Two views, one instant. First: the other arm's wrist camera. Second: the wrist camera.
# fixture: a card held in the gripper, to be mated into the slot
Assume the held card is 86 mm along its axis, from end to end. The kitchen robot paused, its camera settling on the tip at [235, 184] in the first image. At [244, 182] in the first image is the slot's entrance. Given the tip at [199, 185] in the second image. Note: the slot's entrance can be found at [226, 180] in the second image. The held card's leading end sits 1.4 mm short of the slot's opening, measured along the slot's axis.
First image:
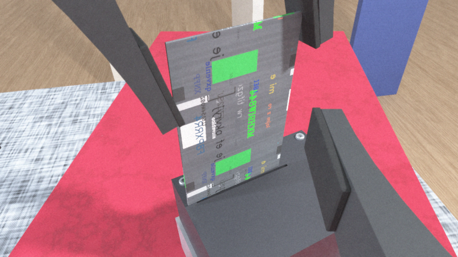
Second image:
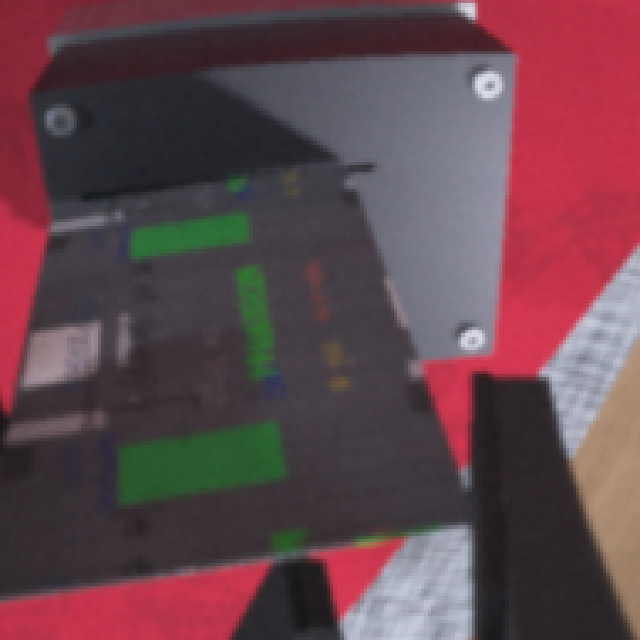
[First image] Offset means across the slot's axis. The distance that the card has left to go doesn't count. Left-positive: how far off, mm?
4.5 mm

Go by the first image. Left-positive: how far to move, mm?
-4.5 mm

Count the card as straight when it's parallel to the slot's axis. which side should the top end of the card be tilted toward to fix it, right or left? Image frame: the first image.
left

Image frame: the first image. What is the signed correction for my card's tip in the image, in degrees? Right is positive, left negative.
2.3°

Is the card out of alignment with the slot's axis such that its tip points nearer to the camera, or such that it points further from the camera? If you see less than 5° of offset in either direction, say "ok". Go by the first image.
ok

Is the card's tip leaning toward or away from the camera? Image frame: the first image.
It's leaning away from the camera.

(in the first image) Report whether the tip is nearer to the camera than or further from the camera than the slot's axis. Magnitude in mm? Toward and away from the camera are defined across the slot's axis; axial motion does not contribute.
Nearer, 2.2 mm

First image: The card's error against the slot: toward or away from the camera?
Toward

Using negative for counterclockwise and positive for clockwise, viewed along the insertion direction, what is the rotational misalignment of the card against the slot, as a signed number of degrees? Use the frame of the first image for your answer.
-2.0°

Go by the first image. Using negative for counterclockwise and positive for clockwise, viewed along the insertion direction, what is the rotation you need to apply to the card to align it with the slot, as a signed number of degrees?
+2.0°
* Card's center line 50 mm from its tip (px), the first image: [237, 108]
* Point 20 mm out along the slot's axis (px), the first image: [244, 154]
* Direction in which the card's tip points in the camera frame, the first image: [0.00, 0.75, 0.66]
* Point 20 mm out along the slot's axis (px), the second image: [230, 227]
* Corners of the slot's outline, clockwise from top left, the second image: [83, 194], [370, 163], [370, 171], [84, 201]
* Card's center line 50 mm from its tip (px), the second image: [207, 354]
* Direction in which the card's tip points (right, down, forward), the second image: [-0.24, -0.67, 0.70]
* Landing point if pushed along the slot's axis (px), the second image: [199, 182]
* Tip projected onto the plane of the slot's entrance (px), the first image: [235, 185]
